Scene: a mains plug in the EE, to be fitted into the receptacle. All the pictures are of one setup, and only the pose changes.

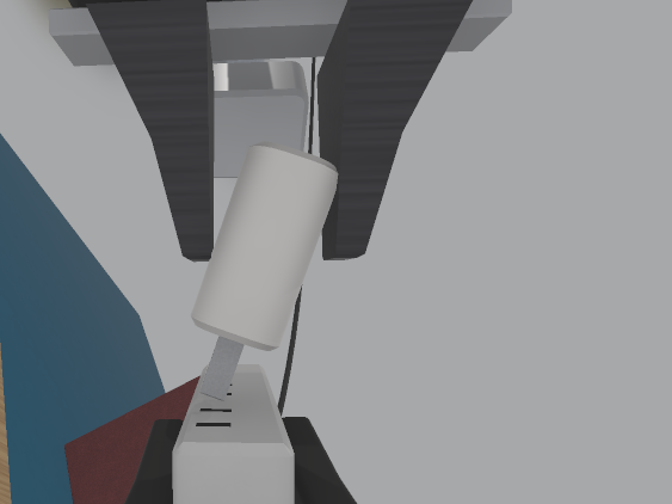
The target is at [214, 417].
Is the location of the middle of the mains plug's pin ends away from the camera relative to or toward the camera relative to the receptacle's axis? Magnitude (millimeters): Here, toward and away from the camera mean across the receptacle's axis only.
Away, 11.9 mm
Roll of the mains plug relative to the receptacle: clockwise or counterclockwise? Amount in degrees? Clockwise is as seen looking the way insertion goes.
0°
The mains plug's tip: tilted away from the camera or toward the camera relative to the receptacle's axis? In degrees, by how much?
Away, 1°

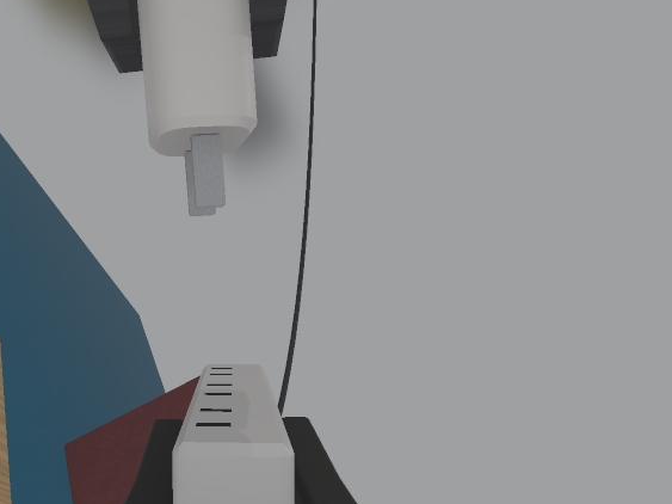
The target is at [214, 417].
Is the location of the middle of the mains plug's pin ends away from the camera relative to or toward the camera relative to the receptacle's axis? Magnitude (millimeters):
Away, 0.3 mm
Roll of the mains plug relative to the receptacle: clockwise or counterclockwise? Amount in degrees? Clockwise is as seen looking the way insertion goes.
Counterclockwise, 12°
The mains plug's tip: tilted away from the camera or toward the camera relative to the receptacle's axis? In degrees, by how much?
Away, 1°

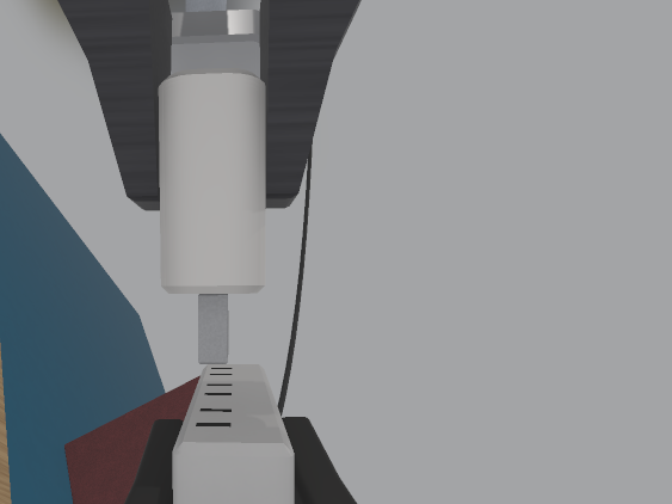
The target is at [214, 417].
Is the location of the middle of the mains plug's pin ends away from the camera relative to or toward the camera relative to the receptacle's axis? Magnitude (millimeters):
0.0 mm
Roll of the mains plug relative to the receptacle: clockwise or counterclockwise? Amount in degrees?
0°
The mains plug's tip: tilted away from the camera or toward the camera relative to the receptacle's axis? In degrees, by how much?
0°

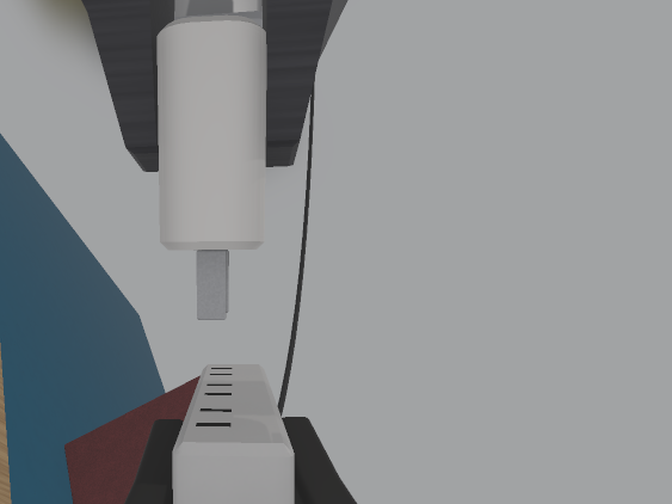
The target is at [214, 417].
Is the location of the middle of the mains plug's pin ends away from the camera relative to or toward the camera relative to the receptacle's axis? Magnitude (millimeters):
Away, 1.9 mm
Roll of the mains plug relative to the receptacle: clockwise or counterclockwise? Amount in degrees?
Clockwise, 2°
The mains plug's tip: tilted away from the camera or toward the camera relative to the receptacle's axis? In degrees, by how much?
Away, 4°

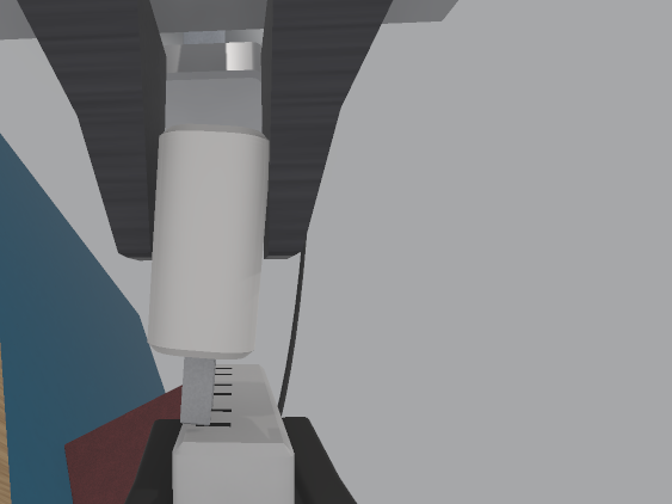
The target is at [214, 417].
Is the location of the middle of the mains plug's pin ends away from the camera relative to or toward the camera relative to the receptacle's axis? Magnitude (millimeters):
Toward, 3.4 mm
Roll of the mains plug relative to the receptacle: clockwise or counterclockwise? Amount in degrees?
0°
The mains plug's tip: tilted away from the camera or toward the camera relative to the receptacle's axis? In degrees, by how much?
Away, 2°
